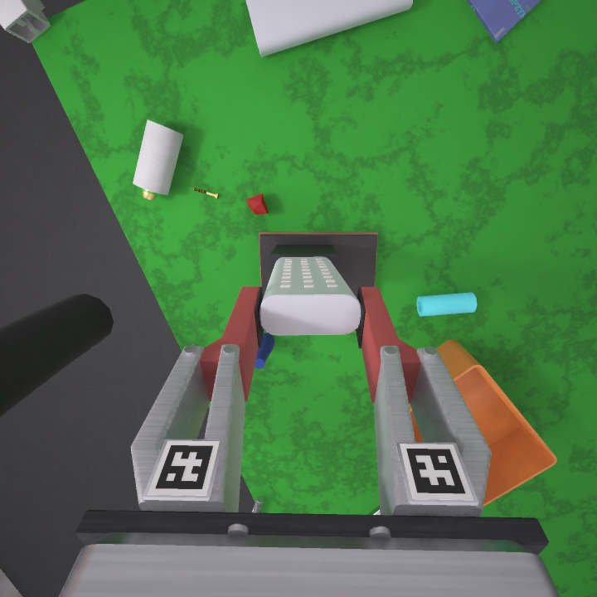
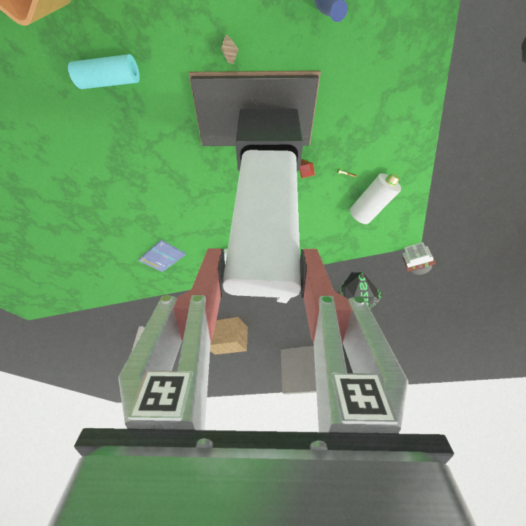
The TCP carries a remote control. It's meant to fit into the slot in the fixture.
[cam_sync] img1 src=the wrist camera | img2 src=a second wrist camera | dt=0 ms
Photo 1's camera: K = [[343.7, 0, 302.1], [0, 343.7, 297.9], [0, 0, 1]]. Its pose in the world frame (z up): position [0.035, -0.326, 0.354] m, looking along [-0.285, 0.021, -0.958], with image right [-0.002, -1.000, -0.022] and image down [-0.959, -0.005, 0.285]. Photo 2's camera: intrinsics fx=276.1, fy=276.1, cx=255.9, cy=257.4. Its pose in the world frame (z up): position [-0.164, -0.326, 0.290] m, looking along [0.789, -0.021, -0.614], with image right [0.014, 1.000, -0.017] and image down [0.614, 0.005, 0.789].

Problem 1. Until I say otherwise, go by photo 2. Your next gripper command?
Swing the remote control's back end 2.7 degrees to the right, pivoting on its tip. Shift the remote control 2.6 mm nearer to the camera. Then guide it straight in.

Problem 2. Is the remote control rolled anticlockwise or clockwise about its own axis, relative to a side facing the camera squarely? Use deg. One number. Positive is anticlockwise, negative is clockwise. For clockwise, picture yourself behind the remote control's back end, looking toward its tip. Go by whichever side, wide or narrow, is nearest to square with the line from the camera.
1.7

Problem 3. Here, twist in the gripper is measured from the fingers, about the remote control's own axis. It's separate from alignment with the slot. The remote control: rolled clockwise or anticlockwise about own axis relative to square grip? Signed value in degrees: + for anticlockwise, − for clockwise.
0.0

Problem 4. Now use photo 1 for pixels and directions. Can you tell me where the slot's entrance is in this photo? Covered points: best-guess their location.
(303, 271)

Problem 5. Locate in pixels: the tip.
(303, 268)

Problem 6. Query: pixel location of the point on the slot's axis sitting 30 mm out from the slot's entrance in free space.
(302, 279)

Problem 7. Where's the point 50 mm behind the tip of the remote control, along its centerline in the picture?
(305, 280)

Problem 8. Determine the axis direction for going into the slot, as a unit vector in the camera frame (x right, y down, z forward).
[0.02, -0.28, 0.96]

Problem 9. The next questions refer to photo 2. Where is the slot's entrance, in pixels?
(269, 156)

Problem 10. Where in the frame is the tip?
(268, 160)

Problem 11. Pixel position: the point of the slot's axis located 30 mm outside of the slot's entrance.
(269, 177)

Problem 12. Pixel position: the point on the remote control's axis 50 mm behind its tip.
(266, 198)

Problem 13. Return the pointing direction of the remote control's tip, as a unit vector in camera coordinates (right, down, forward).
[0.06, -0.81, 0.58]

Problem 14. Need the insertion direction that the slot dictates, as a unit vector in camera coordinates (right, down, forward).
[0.02, -0.79, 0.61]

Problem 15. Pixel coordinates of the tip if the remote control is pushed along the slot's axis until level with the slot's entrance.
(268, 159)

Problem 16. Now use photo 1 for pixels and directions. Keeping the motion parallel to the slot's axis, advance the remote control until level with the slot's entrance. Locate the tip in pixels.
(303, 268)

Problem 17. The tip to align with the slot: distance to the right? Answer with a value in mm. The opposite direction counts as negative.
0.0

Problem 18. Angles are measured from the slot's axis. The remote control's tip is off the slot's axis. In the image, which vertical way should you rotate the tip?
Up
